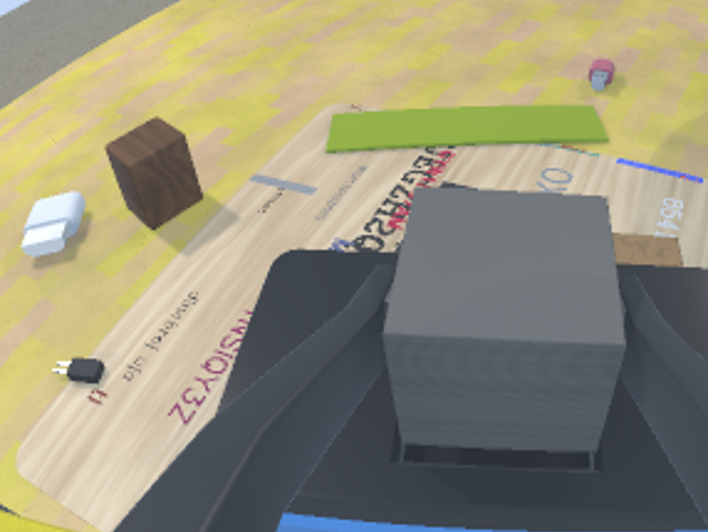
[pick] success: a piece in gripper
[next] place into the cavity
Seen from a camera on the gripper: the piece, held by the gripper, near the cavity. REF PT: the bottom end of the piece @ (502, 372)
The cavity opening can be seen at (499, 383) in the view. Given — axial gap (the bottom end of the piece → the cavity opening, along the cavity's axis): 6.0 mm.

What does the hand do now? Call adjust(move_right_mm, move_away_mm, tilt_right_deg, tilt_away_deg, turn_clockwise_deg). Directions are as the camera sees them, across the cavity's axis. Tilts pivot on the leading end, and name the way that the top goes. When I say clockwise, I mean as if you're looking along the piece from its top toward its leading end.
adjust(-0.5, 0.6, 0, 0, 0)
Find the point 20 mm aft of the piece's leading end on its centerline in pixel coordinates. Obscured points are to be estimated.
(504, 323)
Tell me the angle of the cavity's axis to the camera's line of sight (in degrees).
36
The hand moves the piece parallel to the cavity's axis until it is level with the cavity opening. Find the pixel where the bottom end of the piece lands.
(501, 385)
